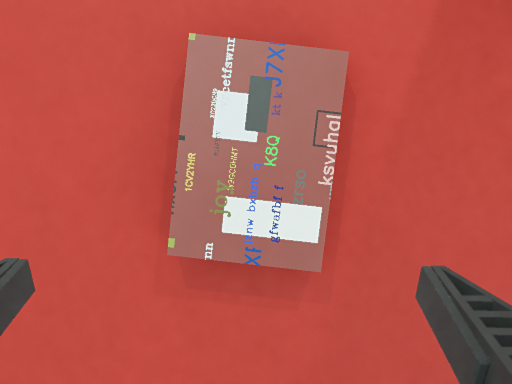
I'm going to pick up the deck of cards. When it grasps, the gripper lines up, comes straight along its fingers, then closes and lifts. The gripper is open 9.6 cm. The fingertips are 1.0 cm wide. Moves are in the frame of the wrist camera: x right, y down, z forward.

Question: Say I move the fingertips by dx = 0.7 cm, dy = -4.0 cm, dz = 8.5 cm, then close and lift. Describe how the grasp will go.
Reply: It's held firmly, and lifts cleanly.
